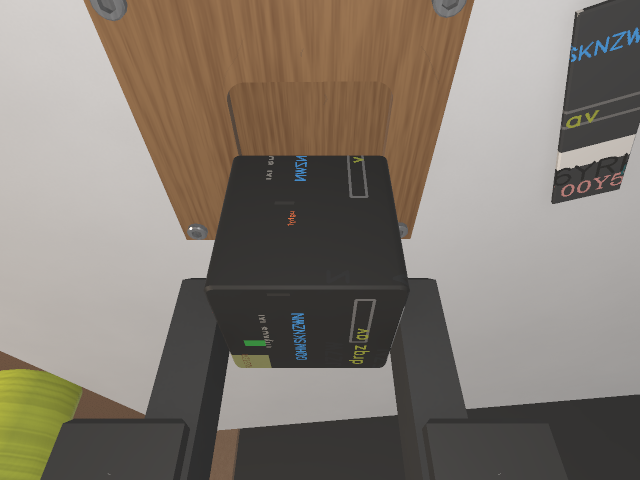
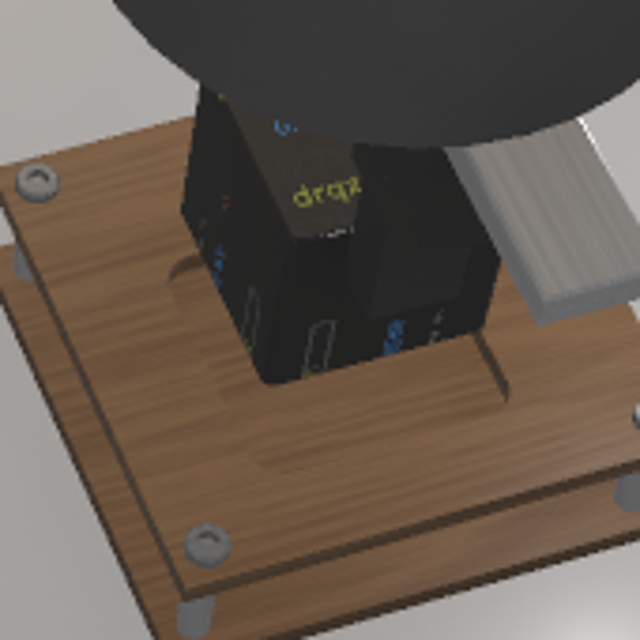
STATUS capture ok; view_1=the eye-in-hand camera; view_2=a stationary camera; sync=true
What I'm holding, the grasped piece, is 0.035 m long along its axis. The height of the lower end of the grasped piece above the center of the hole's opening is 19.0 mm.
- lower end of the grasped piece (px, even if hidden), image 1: [311, 209]
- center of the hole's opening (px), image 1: [311, 152]
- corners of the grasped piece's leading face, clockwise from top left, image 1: [234, 156], [385, 156], [370, 249], [254, 249]
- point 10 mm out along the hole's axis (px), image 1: [311, 175]
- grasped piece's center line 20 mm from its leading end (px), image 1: [310, 272]
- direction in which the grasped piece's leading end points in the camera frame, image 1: [0.00, -0.77, 0.64]
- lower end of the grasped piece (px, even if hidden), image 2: [331, 267]
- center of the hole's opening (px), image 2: [337, 335]
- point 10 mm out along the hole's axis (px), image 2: [345, 296]
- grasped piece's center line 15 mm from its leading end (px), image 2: [343, 205]
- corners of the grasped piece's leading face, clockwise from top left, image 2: [180, 207], [392, 152], [484, 328], [266, 387]
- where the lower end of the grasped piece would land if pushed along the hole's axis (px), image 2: [315, 342]
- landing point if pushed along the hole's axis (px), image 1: [312, 162]
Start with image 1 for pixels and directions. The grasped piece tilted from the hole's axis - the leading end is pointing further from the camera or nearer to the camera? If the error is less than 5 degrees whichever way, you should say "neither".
neither
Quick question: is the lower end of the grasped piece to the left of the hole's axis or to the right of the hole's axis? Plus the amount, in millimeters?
0.3 mm right
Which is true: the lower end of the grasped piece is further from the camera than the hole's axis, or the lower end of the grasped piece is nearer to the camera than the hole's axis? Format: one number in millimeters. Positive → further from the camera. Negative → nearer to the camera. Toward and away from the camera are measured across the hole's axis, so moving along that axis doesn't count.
3.6
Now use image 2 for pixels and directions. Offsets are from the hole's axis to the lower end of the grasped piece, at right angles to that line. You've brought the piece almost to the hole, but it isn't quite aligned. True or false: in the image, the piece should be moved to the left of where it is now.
False
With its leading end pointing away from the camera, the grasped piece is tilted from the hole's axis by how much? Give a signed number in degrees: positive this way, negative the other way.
0
